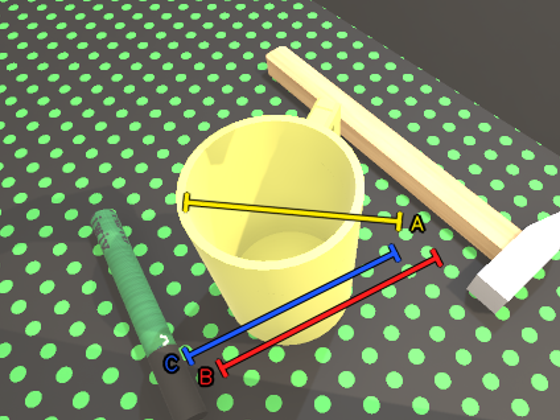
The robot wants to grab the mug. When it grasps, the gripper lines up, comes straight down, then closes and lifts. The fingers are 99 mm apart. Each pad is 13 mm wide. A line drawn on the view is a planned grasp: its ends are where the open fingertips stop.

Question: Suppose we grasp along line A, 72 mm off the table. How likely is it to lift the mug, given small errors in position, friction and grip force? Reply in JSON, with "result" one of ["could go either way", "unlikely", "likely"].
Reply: {"result": "likely"}
